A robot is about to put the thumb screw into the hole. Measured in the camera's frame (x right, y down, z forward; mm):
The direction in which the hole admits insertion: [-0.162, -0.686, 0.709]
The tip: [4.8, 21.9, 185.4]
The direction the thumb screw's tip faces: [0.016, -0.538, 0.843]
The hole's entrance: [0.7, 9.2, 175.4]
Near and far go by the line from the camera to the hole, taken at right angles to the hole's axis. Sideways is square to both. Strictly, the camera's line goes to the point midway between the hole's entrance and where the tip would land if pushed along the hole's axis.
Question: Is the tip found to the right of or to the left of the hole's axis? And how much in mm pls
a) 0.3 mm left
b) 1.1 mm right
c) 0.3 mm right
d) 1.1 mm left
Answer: b
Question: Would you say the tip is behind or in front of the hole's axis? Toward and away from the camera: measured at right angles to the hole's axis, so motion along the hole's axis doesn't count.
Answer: behind
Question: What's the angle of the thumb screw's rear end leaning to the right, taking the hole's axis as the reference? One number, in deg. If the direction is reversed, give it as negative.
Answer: -8.1
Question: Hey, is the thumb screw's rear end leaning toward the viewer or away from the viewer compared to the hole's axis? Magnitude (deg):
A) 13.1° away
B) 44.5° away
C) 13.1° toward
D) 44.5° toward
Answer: C
